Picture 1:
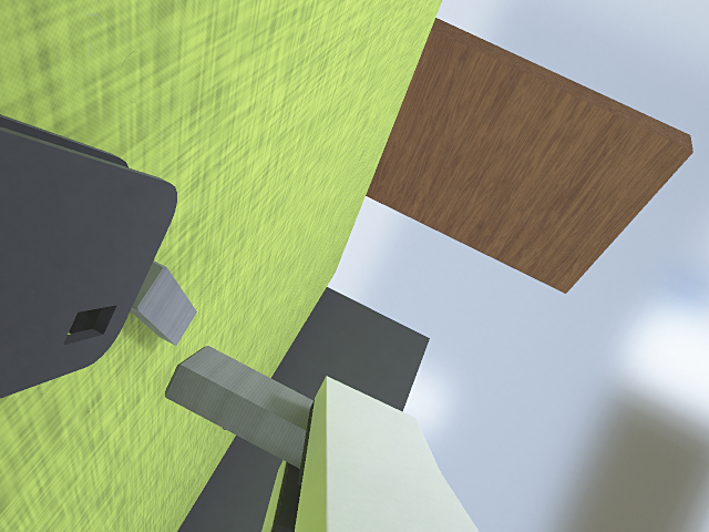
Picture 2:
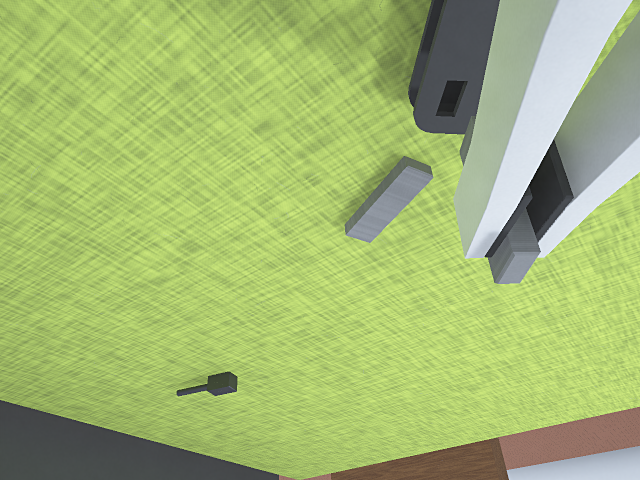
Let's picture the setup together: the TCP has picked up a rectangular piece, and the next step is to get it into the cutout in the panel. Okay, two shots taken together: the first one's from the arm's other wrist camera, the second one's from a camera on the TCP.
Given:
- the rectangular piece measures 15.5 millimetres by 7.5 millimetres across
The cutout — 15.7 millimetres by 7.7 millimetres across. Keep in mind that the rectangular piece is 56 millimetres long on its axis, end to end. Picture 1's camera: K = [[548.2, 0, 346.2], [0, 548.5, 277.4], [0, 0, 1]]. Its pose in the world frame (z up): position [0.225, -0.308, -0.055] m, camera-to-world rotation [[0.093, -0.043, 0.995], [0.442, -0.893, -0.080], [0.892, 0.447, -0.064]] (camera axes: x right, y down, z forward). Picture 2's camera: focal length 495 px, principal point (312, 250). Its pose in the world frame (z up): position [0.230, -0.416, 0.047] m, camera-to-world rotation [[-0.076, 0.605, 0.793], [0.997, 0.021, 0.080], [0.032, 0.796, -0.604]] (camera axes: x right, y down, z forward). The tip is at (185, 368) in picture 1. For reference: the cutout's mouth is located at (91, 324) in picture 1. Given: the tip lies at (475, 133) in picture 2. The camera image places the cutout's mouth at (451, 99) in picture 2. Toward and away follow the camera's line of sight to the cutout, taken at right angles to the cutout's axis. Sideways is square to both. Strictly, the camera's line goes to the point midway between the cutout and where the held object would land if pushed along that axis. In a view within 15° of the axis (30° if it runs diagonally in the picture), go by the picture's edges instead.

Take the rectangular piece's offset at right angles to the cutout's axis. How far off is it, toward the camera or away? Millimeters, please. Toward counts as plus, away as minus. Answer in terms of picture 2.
+2.0 mm
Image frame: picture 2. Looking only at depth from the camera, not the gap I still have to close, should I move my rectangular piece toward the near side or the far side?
Toward the far side.
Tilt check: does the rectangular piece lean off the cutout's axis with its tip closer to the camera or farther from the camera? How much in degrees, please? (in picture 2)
Closer, 1.1°
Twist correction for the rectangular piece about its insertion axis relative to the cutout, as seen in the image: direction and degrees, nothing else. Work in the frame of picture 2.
clockwise 3.7°
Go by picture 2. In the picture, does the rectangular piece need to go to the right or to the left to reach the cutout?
It needs to go to the left.
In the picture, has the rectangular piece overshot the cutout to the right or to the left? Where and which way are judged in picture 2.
It has overshot to the right.
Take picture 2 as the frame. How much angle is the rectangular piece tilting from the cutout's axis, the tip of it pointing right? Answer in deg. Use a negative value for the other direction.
1.6
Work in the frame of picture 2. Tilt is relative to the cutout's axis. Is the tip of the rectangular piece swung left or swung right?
It's swung right.
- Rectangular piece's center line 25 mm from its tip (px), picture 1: (291, 424)
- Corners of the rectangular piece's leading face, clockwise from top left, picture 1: (177, 364), (203, 347), (191, 371), (164, 391)
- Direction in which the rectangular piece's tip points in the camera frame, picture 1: [-0.89, -0.46, 0.03]
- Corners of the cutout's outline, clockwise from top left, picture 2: (447, 80), (468, 81), (454, 116), (435, 116)
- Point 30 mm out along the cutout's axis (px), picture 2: (469, 153)
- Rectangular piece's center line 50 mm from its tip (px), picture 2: (512, 253)
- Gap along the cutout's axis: 23.9 mm
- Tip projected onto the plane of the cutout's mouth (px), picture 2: (460, 90)
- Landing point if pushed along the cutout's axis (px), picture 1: (86, 316)
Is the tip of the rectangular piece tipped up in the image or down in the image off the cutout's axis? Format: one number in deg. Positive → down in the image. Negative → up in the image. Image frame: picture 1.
-0.1
